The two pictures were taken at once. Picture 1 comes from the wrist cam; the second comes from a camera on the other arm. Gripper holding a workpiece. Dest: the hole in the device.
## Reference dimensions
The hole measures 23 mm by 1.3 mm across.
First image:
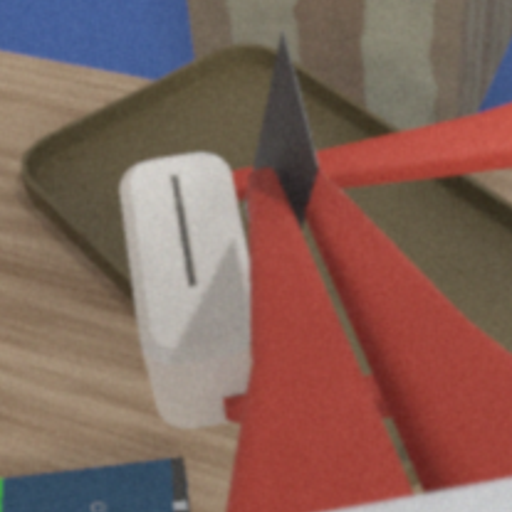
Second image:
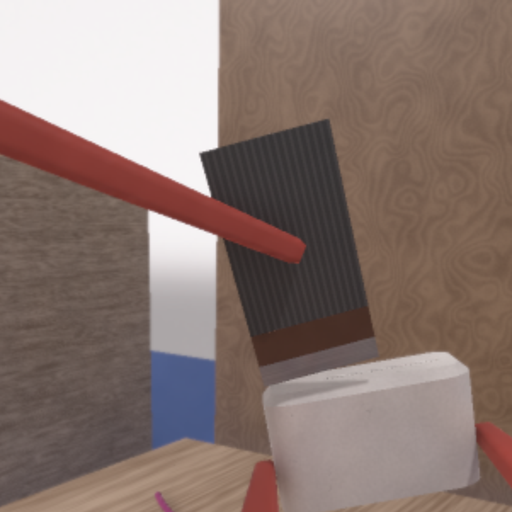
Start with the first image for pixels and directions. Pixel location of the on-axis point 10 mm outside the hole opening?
(176, 191)
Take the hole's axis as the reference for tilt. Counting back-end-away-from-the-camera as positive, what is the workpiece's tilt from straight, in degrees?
-4.4 degrees
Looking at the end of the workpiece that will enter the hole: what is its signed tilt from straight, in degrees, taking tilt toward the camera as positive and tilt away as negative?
-4.4°
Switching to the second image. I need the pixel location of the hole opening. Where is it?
(379, 368)
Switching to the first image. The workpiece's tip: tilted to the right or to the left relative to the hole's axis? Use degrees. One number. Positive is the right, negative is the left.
-9.1
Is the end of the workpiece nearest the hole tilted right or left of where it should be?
left
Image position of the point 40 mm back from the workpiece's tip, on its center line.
(297, 107)
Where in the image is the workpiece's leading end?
(258, 264)
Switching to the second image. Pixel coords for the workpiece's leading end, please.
(321, 371)
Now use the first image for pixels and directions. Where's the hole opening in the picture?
(182, 227)
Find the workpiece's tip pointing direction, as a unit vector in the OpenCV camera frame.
[-0.08, 0.51, 0.86]
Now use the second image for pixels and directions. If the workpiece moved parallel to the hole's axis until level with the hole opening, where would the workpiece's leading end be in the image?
(324, 390)
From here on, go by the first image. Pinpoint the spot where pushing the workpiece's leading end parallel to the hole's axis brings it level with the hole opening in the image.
(259, 277)
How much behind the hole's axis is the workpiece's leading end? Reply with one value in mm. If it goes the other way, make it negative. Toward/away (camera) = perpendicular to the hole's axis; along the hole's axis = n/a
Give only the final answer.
-11
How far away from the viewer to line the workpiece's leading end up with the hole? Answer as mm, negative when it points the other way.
11
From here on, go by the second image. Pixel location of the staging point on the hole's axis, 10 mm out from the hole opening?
(373, 319)
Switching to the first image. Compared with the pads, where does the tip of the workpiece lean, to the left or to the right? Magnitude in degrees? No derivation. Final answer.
Left, 9.5°
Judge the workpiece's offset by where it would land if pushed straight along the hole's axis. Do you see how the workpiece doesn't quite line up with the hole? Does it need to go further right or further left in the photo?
It needs to go further left.
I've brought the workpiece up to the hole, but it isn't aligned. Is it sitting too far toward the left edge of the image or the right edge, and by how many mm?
The right edge, 11 mm
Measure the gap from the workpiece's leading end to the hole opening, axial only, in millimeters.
4 mm
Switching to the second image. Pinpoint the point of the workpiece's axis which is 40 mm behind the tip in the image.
(267, 150)
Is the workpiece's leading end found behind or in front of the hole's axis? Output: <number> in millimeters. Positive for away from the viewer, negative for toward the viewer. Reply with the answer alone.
-12
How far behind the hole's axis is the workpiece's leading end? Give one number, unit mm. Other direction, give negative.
-12
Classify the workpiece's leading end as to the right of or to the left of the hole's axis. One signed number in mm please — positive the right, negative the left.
-11
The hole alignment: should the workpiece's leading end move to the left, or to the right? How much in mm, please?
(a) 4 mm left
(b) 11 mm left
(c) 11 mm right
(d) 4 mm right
c
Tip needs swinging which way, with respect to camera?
Toward the camera.
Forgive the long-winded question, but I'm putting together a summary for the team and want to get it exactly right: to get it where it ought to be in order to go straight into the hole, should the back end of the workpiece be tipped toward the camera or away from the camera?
Away
